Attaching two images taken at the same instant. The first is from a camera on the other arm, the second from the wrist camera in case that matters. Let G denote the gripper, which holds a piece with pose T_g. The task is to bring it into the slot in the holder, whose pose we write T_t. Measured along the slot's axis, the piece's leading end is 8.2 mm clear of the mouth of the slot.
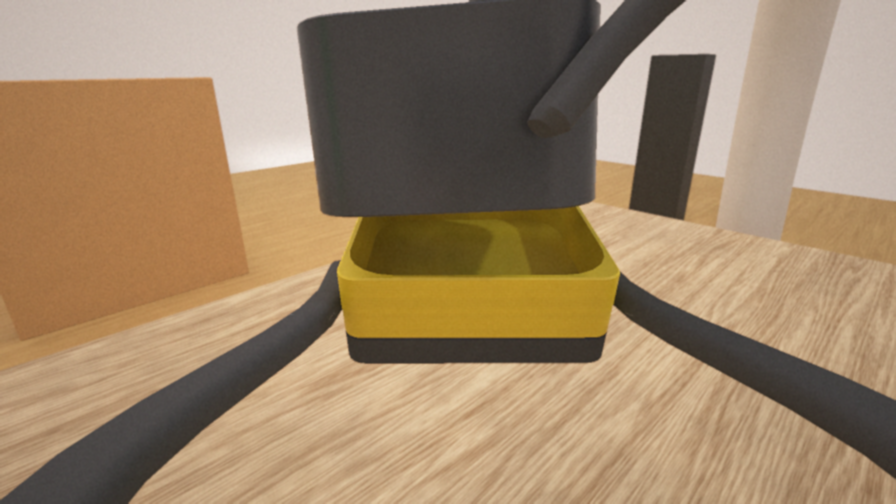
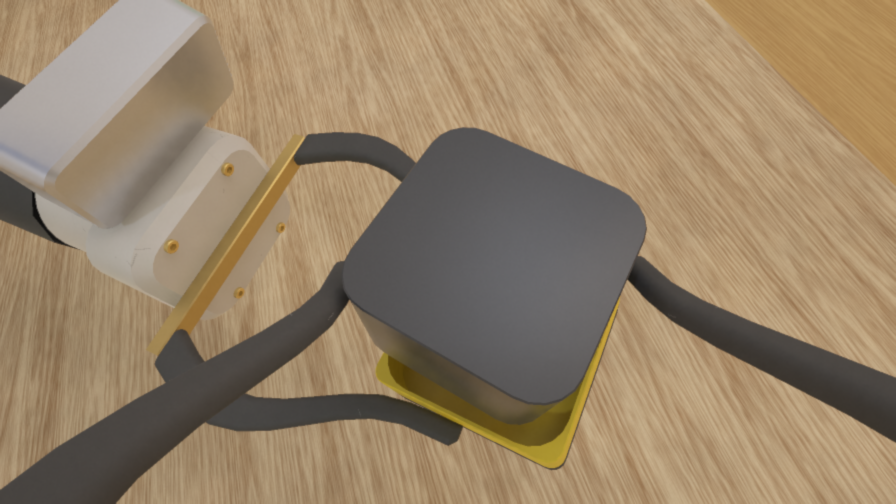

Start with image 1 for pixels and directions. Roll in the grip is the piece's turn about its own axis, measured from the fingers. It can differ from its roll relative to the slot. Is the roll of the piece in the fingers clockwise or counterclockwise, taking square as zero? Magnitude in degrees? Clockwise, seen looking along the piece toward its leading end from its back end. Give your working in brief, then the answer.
Across its leading end, its midline runs from (347, 197) to (576, 187)
Square in the fingers, that would run from (346, 206) to (550, 181)
So it's rolled about 31° clockwise
Answer: 31° clockwise
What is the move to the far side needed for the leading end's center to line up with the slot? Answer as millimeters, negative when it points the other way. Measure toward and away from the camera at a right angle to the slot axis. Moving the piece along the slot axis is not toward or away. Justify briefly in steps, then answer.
Image 1: leading end at (459, 192), slot at (472, 216)
Image 2: leading end at (486, 299), slot at (496, 324)
Let g be the gap along the axis, d the offset away from image 1's camera, and s the offset to the right in image 1
s ≈ -3.5 mm
In image 1 it looks 5.9 mm out along the axis: 0.91 g + 0.42 d + 0.01 s = 5.9
In image 2 it looks 7.7 mm out along the axis: 0.38 g - 0.69 d - 0.61 s = 7.7
Solving: g = 8.2 mm, d = -3.6 mm
Answer: 3.6
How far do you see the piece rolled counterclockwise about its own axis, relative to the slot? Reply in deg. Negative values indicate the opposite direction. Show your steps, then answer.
Across its leading end, its midline runs from (347, 197) to (576, 187)
Matched to the slot, that would run from (345, 198) to (574, 186)
So it's rolled about 4° clockwise
Answer: -4
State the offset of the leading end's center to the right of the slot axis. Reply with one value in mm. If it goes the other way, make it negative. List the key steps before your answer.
Leading end at (459, 192), slot at (472, 216)
Gap along the axis ≈ 8.2 mm
Pushed straight in, it lands at (459, 222)
Its miss has a component of 13.3 px left
Scale that way ≈ 3.84 px/mm
Offset = 13.3 / 3.84 = 3.5 mm
Answer: -3.5
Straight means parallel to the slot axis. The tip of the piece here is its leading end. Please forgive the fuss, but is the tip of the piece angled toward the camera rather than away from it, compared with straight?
Yes
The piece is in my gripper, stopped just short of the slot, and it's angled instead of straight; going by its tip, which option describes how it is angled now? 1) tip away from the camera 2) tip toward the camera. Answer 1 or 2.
2
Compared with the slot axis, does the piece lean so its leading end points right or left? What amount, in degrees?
4° right
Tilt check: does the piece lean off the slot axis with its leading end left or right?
Right
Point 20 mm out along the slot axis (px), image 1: (474, 141)
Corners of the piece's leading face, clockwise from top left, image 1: (304, 219), (373, 184), (558, 175), (607, 207)
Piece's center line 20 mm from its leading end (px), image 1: (455, 108)
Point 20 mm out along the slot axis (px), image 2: (485, 298)
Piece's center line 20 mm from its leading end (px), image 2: (492, 272)
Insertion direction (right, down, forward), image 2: [0.25, 0.49, 0.84]
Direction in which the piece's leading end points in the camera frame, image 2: [0.00, 0.45, 0.89]
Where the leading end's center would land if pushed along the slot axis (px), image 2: (491, 310)
